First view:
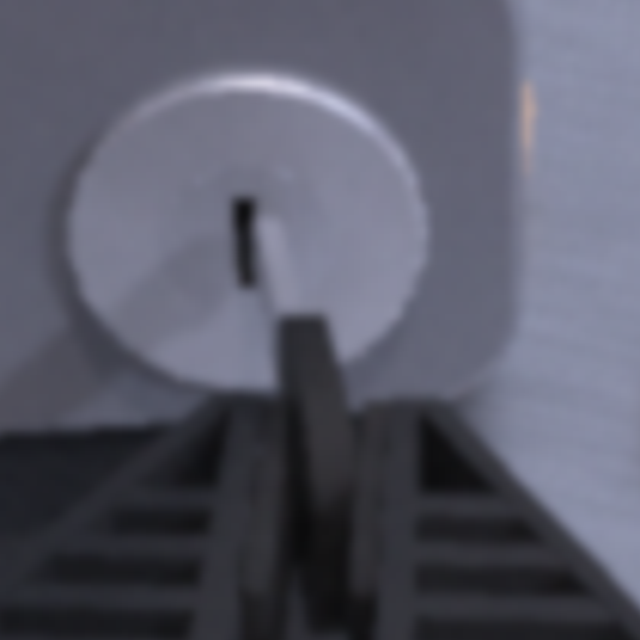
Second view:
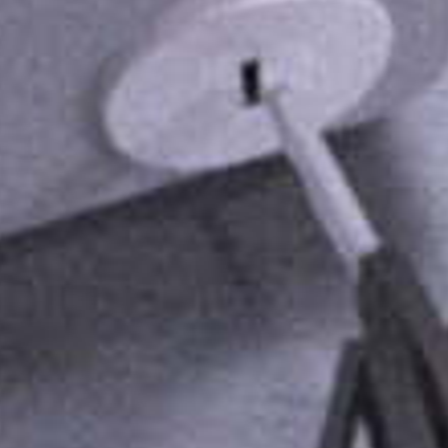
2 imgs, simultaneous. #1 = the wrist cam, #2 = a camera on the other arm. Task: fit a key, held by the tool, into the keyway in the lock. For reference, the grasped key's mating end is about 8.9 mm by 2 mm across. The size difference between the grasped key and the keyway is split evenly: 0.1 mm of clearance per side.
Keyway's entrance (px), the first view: [246, 243]
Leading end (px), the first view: [264, 247]
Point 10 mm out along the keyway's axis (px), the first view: [244, 306]
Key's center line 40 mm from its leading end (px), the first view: [332, 545]
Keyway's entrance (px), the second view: [251, 83]
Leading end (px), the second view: [272, 93]
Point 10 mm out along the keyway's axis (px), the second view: [282, 167]
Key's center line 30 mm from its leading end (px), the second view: [407, 344]
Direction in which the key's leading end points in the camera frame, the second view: [-0.43, -0.67, 0.61]
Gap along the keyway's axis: 2.2 mm
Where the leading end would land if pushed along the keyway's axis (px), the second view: [266, 74]
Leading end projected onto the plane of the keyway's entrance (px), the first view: [264, 233]
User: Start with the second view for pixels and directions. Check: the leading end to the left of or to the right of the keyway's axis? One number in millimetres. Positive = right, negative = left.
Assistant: 1.7
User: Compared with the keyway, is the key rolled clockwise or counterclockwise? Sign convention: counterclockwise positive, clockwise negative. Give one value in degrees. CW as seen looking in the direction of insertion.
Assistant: -2.4
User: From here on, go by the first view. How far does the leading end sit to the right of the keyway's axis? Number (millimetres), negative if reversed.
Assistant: 1.5
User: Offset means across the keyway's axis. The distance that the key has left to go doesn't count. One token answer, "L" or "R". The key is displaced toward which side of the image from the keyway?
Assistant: R
